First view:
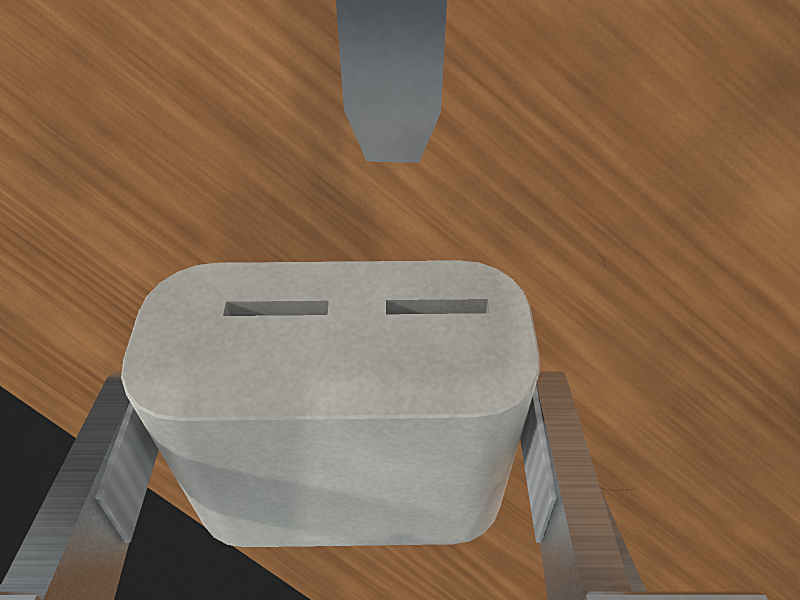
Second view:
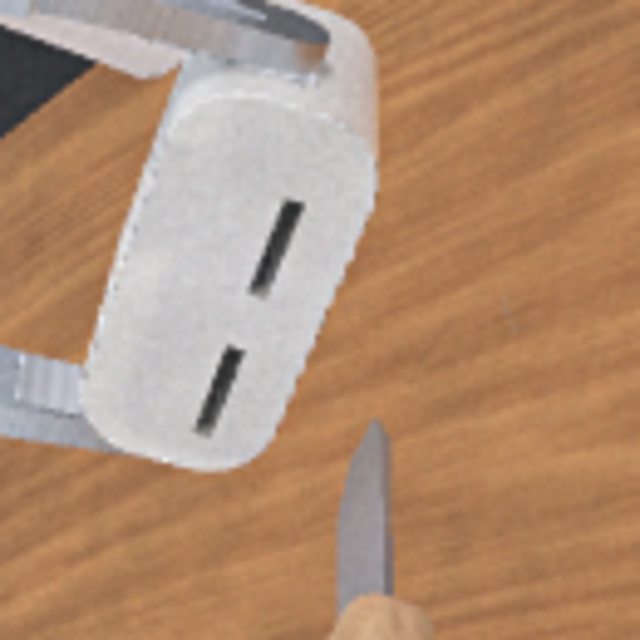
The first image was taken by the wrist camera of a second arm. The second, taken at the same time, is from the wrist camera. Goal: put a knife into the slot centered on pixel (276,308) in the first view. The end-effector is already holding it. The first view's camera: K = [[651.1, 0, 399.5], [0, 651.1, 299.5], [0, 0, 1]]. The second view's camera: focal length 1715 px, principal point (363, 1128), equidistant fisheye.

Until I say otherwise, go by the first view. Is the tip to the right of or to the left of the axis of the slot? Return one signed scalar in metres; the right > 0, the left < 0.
+0.0172
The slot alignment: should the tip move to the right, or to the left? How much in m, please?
left, 0.0172 m
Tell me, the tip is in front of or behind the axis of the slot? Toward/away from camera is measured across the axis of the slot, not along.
behind
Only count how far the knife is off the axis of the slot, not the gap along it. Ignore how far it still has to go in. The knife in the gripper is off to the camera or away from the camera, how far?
Away from the camera, 14.7 mm.
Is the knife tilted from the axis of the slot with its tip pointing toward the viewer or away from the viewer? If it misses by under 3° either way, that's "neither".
neither
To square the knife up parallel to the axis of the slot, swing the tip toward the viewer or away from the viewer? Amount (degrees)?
0°
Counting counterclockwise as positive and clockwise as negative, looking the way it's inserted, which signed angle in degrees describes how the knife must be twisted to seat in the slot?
3°
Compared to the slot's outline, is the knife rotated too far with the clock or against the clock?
with
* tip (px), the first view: (392, 160)
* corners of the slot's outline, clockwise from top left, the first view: (225, 301), (328, 300), (327, 315), (222, 316)
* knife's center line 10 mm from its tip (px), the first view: (392, 94)
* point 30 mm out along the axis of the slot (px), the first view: (230, 105)
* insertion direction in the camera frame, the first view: [0.00, 0.65, 0.76]
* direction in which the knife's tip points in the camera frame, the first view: [0.00, 0.65, 0.76]
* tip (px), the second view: (363, 440)
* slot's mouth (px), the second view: (275, 249)
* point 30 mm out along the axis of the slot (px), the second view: (263, 373)
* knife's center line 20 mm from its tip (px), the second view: (363, 536)
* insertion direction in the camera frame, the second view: [0.00, -0.82, 0.58]
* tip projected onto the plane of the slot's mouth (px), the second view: (363, 396)
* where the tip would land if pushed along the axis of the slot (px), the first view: (393, 219)
